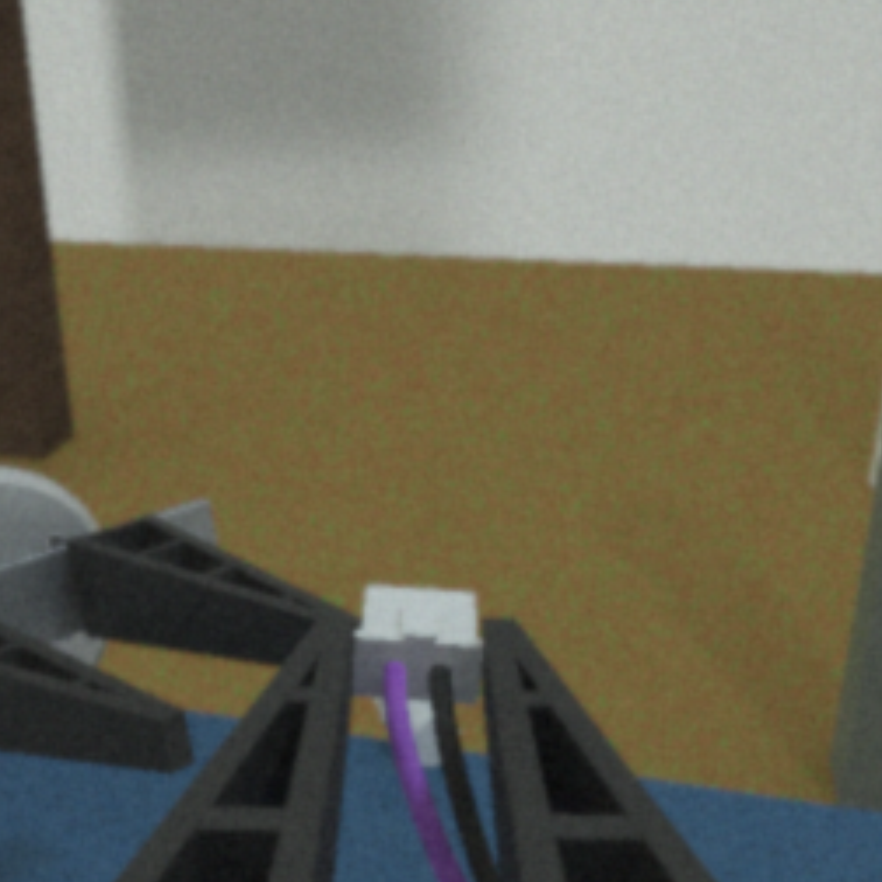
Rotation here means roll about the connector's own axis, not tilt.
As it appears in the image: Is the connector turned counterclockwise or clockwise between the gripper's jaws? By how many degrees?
3.5° clockwise
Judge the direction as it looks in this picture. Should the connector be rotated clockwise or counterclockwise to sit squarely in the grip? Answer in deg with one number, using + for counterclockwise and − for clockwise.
3.5
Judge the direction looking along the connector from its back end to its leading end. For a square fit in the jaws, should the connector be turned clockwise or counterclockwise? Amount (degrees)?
3.5° counterclockwise
